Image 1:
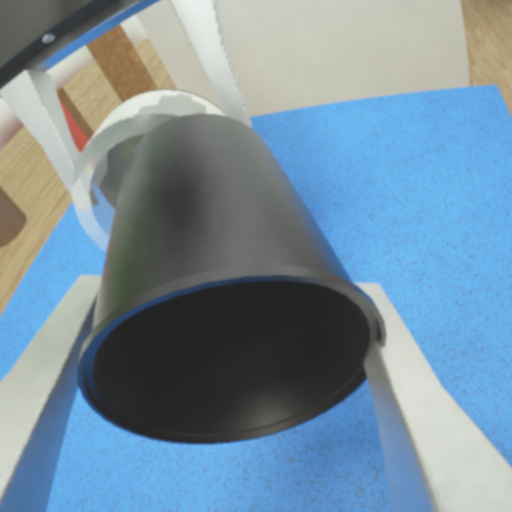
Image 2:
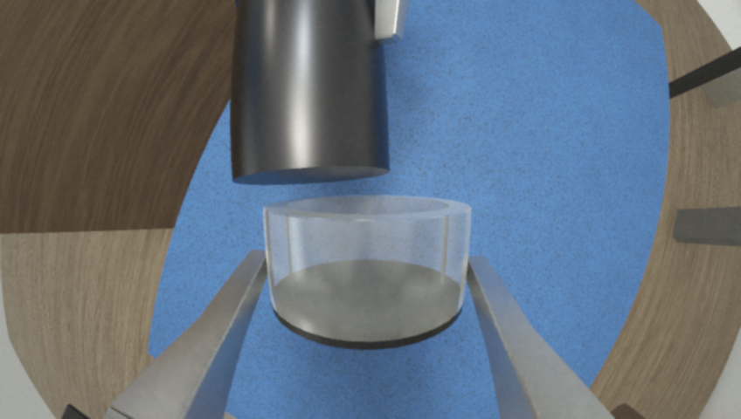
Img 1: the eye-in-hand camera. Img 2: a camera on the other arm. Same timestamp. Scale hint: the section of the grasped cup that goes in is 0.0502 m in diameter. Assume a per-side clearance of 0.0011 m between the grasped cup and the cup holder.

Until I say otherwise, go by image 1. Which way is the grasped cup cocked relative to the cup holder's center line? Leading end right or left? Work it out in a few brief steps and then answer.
Leading end at [201, 186]
50 mm back along its center line: [221, 302]
If it were straight, that would be at [198, 294]
The difference has a component of 25.2 px right
At about 4.54 px/mm, that's 25.2 / 4.54 = 5.6 mm
Its tail end leans asin(5.6 / 50) = 6° that way, so its leading end points left
Answer: Left

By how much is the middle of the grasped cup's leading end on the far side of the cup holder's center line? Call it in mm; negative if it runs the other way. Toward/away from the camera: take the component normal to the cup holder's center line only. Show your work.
Image 1: leading end at [201, 186], cup holder at [160, 201]
Image 2: leading end at [311, 177], cup holder at [367, 202]
Let g be the gap along the axis, d the offset away from image 1's camera, and s the offset to the right in image 1
s ≈ 13.0 mm
In image 1 it looks -7.5 mm out along the axis: 0.51 g + 0.86 d - 0.08 s = -7.5
In image 2 it looks 8.0 mm out along the axis: 0.99 g + 0.08 d + 0.06 s = 8.0
Solving: g = 8.3 mm, d = -12.4 mm
Answer: -12.4

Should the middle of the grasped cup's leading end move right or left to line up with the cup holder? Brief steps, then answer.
Leading end at [201, 186], cup holder at [160, 201]
Gap along the axis ≈ 8.3 mm
Pushed straight in, it lands at [201, 175]
Its miss has a component of 37.2 px right
Scale that way ≈ 2.86 px/mm
Offset = 37.2 / 2.86 = 13.0 mm
Answer: Left

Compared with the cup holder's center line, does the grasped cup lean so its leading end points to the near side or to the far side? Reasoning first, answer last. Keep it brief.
If it were straight, the grasped cup would be seen about 28° from end-on
It's seen about 31° from end-on
Its tail end leans 31 - 28 = 3° to the far side, so its leading end points to the near side
Answer: Near side
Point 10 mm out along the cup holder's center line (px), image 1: [157, 216]
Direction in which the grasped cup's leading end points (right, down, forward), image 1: [-0.14, -0.58, 0.80]
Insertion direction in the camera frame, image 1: [-0.04, -0.54, 0.84]
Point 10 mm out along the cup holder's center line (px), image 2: [367, 171]
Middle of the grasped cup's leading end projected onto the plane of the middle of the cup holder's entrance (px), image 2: [311, 203]

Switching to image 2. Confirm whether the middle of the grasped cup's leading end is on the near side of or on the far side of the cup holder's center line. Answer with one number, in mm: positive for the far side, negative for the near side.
-0.3

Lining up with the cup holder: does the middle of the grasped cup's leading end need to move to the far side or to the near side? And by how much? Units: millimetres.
0.3 mm to the far side

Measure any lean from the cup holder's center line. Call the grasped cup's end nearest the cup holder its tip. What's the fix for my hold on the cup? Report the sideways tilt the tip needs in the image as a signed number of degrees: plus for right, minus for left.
-3°
